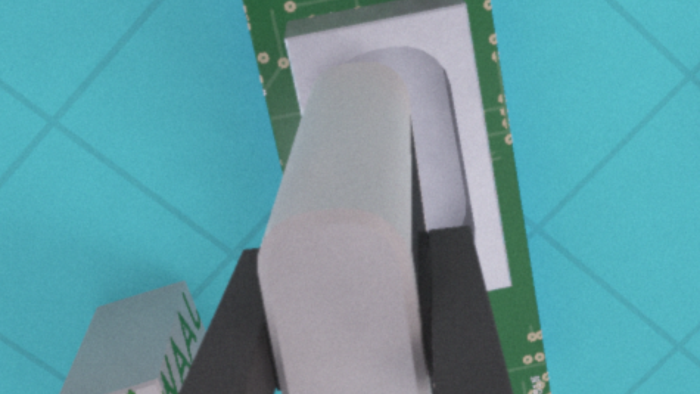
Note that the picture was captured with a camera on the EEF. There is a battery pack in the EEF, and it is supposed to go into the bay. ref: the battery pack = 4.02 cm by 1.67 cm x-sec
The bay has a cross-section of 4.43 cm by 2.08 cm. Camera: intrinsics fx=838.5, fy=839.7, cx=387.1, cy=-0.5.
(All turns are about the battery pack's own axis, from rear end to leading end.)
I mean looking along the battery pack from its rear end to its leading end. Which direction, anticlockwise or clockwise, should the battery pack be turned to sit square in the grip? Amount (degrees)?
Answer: 0.0 degrees
